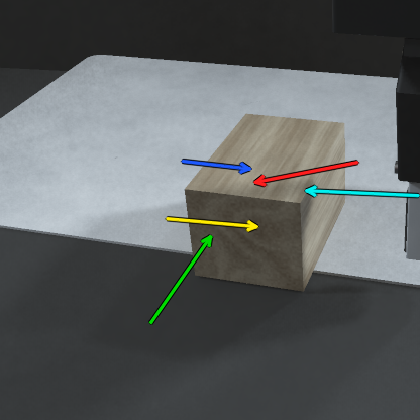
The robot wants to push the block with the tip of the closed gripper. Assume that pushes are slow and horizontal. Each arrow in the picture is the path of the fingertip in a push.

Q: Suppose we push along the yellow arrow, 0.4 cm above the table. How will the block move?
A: It slides along with almost no turn.
